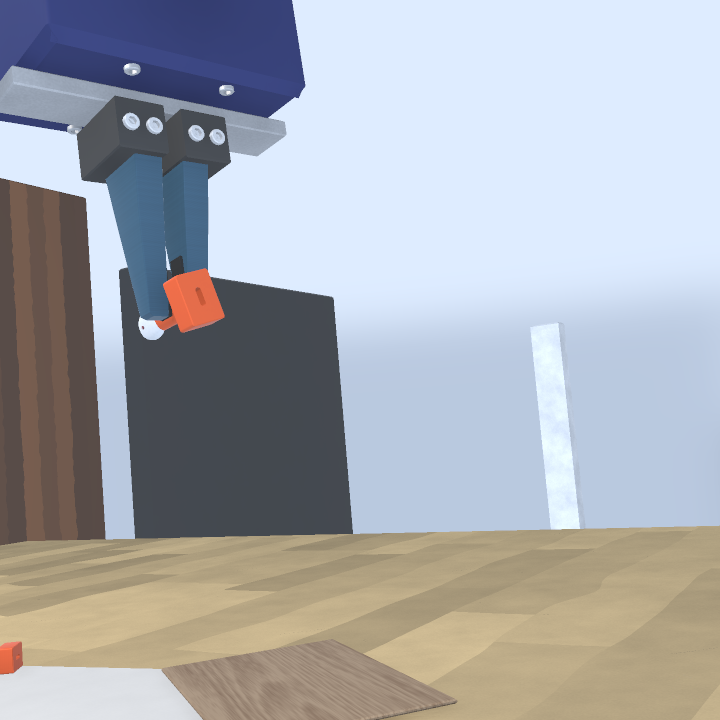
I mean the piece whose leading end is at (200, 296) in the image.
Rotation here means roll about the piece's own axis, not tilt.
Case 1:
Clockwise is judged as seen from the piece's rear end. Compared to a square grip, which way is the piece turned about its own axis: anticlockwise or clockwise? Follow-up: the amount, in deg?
15° clockwise
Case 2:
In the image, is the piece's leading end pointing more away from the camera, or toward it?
toward
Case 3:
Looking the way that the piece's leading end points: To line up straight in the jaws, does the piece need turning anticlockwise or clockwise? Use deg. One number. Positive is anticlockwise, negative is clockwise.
15
